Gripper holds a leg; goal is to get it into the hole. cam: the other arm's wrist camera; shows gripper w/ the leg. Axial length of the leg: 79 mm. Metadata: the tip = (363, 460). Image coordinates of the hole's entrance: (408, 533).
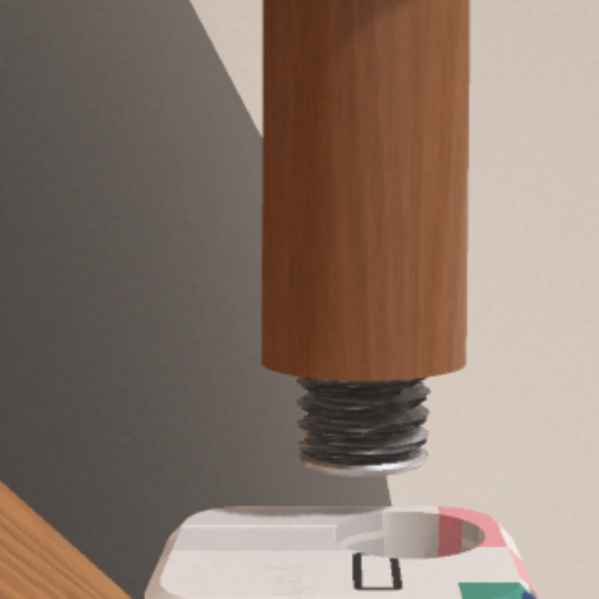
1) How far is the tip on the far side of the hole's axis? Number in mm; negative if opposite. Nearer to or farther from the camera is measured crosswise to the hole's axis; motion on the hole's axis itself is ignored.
12.6
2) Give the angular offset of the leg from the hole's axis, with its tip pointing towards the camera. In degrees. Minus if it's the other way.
0
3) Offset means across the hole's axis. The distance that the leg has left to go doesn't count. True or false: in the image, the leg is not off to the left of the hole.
False
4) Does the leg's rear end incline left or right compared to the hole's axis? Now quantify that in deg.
0°
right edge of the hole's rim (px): (485, 534)
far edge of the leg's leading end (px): (364, 446)
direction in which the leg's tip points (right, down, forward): [0.00, 0.93, 0.36]
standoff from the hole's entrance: 5.1 mm
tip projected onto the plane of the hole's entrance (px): (362, 501)
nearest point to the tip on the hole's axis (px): (409, 489)
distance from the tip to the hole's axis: 13.7 mm
